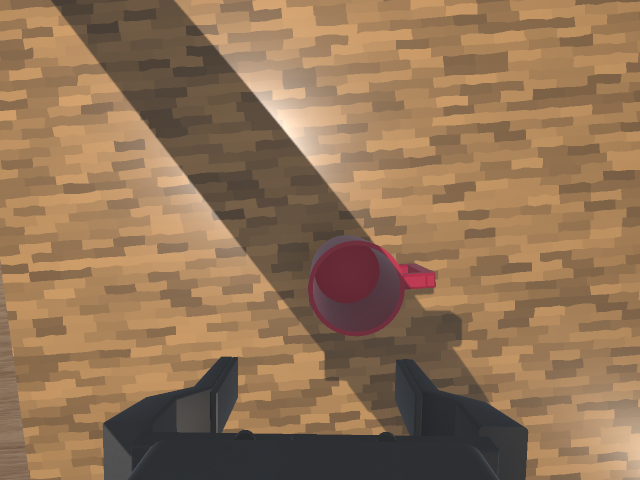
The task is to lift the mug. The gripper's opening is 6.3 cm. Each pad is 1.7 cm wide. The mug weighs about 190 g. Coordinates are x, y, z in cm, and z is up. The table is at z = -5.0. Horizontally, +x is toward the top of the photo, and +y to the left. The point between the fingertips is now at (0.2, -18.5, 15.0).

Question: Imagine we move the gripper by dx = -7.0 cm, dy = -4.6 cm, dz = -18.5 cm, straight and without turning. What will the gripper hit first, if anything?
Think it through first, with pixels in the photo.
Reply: Path of the gripper's tip: (316, 378) to (365, 358)
Height above the table: 20.0 cm to 1.6 cm
Nothing is in the way.
Answer: Nothing
